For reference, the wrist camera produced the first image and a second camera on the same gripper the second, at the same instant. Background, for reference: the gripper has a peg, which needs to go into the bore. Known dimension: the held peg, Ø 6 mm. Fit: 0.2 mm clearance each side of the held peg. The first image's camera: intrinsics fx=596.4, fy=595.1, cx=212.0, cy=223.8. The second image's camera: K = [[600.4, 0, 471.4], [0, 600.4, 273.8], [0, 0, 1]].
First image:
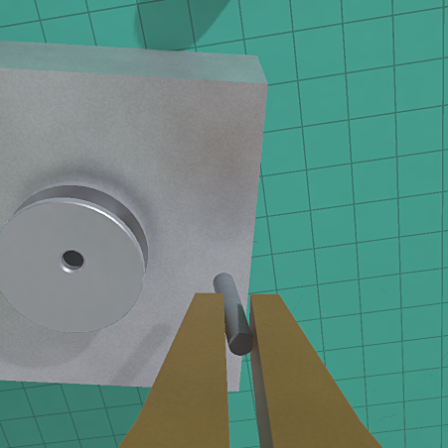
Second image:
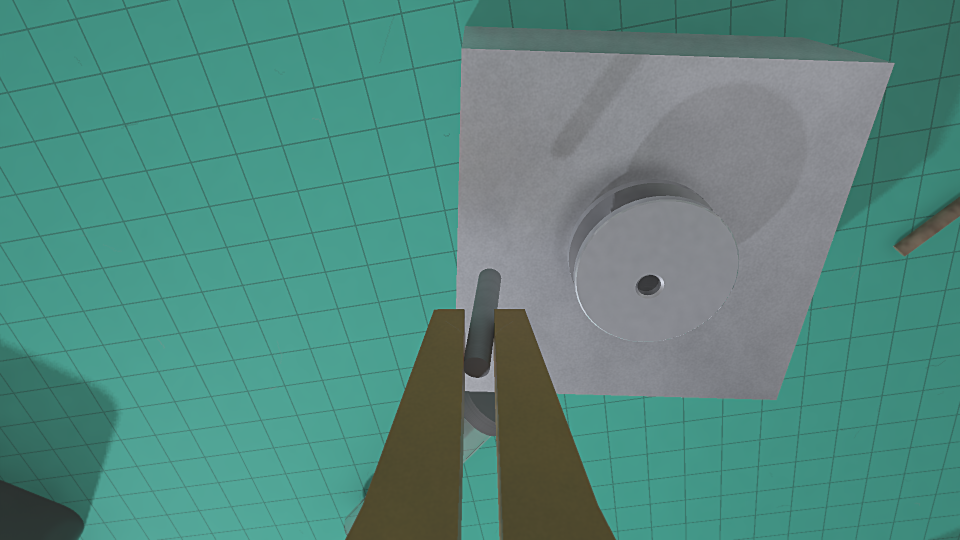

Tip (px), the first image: (223, 282)
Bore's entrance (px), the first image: (71, 261)
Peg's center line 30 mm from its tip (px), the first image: (238, 335)
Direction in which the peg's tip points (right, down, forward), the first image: [-0.10, -0.33, 0.94]
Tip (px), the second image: (489, 277)
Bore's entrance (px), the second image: (649, 286)
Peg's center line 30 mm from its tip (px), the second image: (478, 354)
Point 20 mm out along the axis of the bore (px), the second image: (670, 327)
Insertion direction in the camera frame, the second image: [0.01, -0.48, 0.88]
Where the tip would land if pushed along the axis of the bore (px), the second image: (489, 272)
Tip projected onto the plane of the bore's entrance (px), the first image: (223, 277)
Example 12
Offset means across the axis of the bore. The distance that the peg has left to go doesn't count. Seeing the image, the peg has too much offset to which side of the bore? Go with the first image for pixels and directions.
The right
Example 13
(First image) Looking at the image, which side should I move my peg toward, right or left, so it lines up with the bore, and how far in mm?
Left, 43.2 mm
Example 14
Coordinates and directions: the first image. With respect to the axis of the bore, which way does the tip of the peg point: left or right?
Left
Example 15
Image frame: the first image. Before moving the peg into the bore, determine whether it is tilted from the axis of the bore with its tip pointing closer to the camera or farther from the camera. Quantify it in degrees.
Farther, 7°
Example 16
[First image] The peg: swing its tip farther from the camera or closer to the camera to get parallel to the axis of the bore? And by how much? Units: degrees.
Closer, 7°
